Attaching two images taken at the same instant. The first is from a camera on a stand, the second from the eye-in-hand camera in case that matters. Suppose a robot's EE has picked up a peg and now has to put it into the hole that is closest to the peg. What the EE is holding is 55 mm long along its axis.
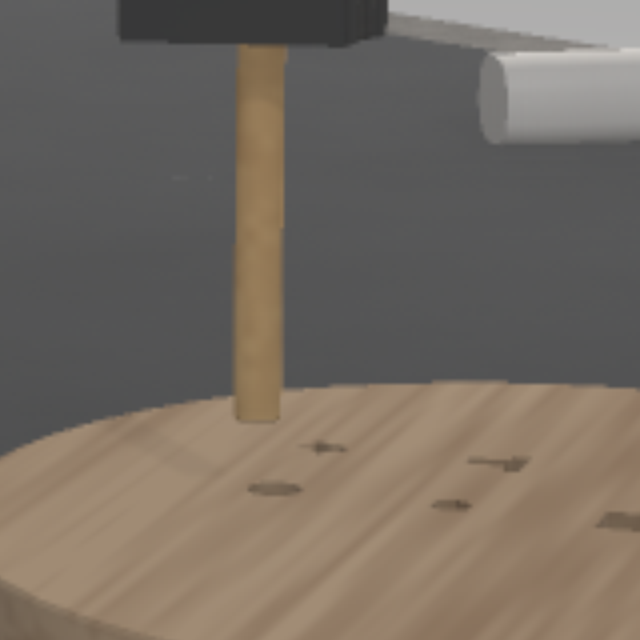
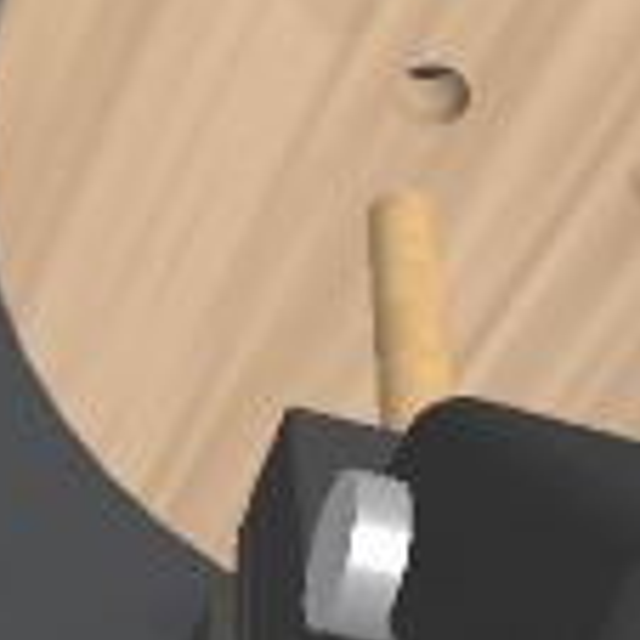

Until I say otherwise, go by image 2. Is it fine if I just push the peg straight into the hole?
No. Tilt the peg's tail end 5° further from the camera, pivoting on its leading end. Shift the peg 2.3 mm to the right and 3.6 mm nearer to the camera. Then slide it straight in.
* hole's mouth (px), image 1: (274, 488)
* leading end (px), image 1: (256, 420)
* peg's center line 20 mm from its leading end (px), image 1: (259, 188)
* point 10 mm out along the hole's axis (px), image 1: (275, 377)
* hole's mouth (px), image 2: (431, 96)
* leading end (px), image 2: (400, 215)
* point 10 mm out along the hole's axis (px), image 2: (439, 196)
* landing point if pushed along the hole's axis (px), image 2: (396, 144)
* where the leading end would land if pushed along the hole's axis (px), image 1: (256, 500)
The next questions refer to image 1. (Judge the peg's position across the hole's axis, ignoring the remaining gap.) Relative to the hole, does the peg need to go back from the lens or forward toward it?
Back from the lens, 4.0 mm.
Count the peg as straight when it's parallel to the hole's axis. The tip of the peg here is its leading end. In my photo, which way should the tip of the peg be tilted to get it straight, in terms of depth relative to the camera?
Away from the camera
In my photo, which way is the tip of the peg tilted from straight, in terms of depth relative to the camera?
Toward the camera
